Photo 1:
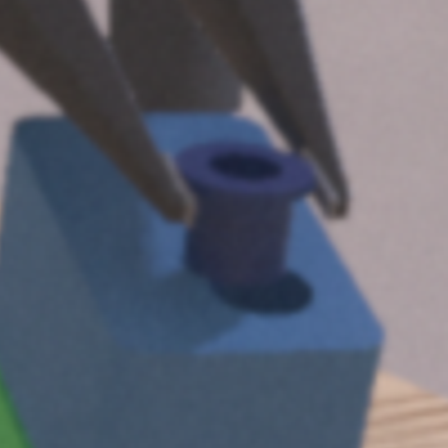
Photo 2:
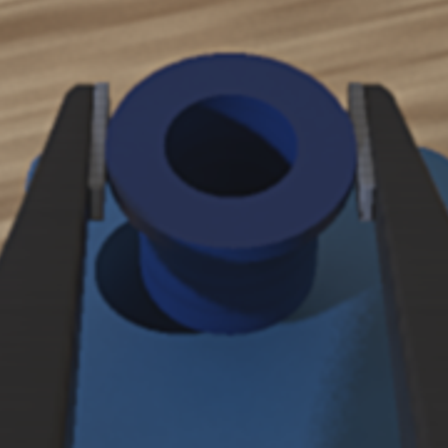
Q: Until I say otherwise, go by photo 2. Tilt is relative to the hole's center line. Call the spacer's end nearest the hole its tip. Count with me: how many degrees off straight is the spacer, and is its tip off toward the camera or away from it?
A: 9 degrees, away from the camera.
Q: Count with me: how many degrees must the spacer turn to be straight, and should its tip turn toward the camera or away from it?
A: 9 degrees, toward the camera.
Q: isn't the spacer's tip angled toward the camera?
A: no
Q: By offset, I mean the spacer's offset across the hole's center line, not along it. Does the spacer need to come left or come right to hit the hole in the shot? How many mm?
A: Left, 4.4 mm
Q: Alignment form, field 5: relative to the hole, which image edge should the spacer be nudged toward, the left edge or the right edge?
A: Left edge
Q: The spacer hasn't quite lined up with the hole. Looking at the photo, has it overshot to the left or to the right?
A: It has overshot to the right.
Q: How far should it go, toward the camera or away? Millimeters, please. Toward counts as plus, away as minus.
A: -2.1 mm
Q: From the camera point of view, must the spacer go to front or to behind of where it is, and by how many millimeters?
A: To behind, 2.1 mm
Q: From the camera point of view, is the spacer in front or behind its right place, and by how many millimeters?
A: In front, 2.1 mm
